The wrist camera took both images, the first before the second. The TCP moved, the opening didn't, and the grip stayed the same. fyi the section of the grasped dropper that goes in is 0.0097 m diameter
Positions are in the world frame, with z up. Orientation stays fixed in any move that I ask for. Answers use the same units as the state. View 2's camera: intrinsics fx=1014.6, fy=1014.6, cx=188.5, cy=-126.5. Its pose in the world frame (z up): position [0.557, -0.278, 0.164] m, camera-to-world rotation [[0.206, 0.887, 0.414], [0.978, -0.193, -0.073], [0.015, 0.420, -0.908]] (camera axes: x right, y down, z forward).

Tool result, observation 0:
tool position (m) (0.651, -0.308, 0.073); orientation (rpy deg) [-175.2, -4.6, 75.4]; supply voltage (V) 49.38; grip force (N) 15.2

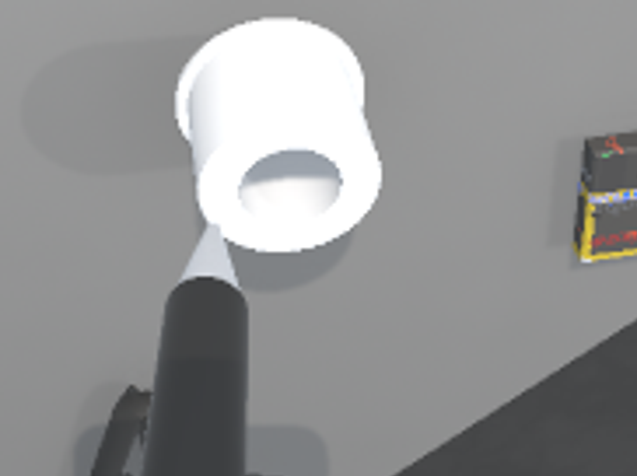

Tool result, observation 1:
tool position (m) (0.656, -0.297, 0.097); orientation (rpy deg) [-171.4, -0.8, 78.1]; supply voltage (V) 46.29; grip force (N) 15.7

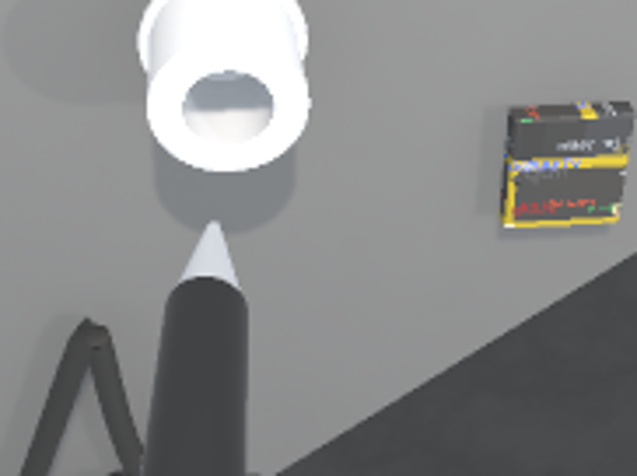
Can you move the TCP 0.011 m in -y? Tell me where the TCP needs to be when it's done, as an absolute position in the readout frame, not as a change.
(0.656, -0.308, 0.097)
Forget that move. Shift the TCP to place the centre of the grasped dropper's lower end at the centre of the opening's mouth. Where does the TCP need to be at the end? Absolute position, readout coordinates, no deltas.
(0.658, -0.294, 0.067)
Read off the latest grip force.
15.7 N
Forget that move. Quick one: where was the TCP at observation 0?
(0.651, -0.308, 0.073)
